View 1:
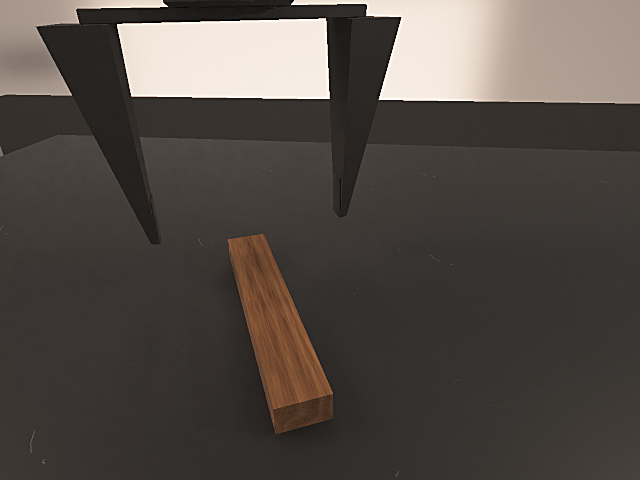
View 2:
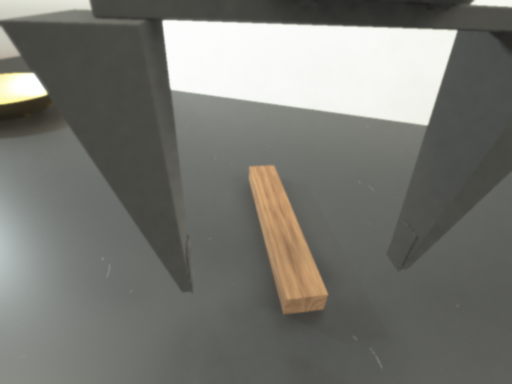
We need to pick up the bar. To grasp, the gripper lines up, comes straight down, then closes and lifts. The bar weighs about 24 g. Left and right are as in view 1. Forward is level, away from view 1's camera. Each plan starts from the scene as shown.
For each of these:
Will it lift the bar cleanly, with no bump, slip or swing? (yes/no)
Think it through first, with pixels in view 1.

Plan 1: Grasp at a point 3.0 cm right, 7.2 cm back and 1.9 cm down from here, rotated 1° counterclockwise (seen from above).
Open fingertips: (185, 354) and (400, 306)
Their height above the table: 0.5 cm
Way in: clear.
The fingers overlap it by 0.8 cm from their tips.
Width at the pads: 2.3 cm
Once gripped, the pads press on it about 5° from head-on.
Weight: about 24 g
Center of mass: (268, 307), 1.8 cm horizontally from the middle of where it's gripped
The pads can hold that.
Answer: yes

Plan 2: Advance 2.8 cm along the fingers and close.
Open fingertips: (169, 280) and (335, 252)
Their height above the table: -0.4 cm
Way in: a finger hits the table at (168, 270).
Answer: no

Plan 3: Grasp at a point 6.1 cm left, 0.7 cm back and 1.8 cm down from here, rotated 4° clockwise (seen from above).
Open fingertips: (58, 272) and (241, 248)
Their height above the table: 0.5 cm
Way in: a finger hits the bar at (241, 242).
Answer: no
